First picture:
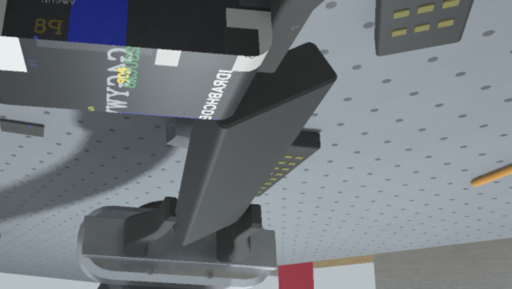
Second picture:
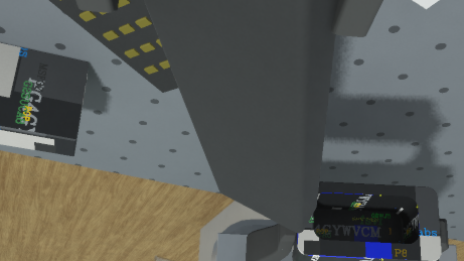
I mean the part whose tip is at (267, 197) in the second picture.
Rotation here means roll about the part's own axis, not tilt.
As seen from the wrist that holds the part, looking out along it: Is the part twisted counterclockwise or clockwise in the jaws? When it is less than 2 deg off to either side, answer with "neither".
Clockwise
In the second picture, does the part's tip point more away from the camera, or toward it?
Away
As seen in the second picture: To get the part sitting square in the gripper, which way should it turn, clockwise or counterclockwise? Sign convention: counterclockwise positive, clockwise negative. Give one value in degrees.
27
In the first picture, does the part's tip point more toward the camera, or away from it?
Toward
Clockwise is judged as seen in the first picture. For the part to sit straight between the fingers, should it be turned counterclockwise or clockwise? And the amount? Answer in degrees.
27 deg clockwise
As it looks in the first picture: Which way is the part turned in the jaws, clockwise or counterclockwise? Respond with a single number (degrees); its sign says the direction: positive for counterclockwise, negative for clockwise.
27
